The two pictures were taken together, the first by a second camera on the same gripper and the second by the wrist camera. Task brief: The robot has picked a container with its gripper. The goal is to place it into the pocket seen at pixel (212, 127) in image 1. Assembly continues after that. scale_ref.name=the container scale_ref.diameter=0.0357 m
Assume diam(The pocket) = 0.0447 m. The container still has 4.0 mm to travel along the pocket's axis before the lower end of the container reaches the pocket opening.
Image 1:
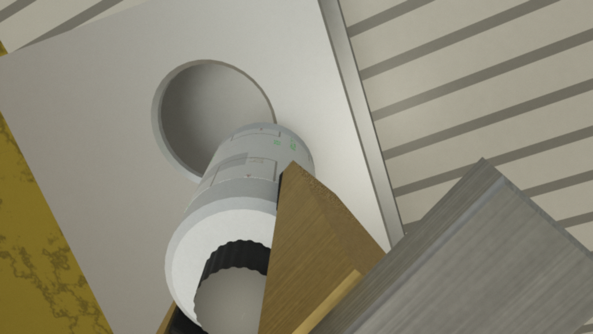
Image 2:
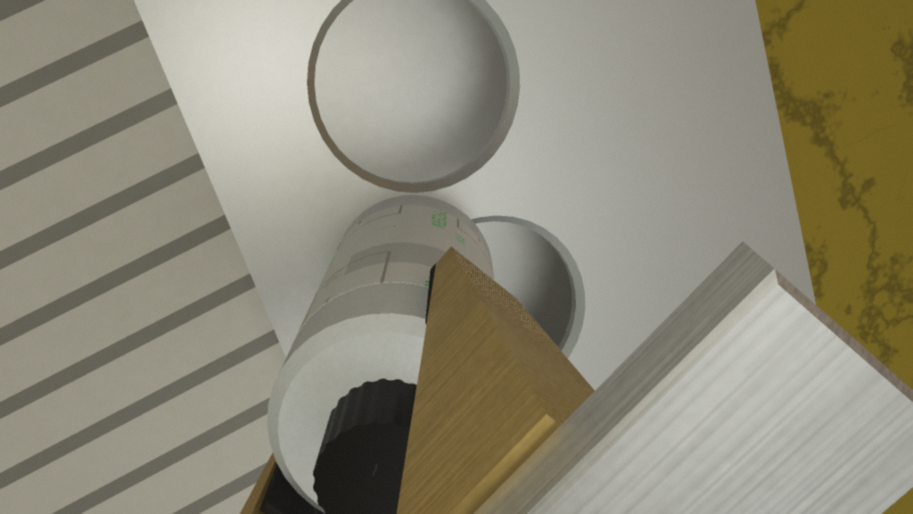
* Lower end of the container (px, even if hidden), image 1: [263, 170]
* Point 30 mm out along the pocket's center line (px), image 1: [176, 156]
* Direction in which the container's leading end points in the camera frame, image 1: [0.00, -0.31, 0.95]
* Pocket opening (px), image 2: [492, 313]
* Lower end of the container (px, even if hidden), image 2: [414, 268]
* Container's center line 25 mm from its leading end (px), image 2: [408, 309]
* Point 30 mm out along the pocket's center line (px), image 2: [531, 355]
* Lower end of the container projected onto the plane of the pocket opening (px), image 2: [411, 264]
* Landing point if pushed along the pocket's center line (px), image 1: [267, 166]
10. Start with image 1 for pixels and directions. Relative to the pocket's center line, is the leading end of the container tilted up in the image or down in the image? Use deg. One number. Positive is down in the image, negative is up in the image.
5
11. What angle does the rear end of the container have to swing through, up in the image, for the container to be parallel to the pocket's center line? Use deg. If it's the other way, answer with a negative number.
-5
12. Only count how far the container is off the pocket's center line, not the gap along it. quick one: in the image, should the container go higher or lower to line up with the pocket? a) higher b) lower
a
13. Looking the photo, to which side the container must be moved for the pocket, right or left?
Left
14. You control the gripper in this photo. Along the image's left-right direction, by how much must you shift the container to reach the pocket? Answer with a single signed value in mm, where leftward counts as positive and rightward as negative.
+19.9 mm
